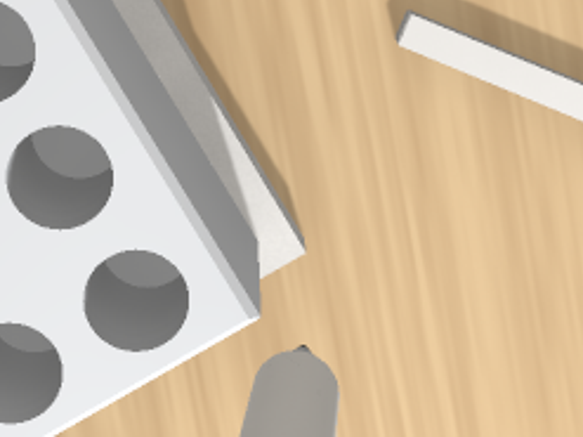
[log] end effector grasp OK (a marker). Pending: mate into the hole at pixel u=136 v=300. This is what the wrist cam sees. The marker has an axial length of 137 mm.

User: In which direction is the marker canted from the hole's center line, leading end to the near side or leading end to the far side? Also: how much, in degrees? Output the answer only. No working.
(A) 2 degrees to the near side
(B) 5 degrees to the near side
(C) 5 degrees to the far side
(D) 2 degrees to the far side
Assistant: C

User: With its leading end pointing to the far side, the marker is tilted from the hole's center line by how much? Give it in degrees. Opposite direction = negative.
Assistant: 5

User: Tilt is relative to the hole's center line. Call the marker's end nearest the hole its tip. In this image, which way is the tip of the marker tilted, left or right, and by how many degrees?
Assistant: Right, 7 degrees

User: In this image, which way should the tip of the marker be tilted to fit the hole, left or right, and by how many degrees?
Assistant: Left, 7 degrees

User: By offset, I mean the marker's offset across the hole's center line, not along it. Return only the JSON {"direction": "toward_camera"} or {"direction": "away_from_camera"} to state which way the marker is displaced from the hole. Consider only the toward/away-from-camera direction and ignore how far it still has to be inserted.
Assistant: {"direction": "away_from_camera"}

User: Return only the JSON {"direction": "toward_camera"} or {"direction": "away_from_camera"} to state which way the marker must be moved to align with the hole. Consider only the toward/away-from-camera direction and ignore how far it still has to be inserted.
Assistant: {"direction": "toward_camera"}

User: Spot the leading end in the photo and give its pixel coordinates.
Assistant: (303, 348)

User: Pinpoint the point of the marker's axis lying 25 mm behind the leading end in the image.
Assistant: (292, 411)

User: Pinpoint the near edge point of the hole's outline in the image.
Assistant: (137, 249)
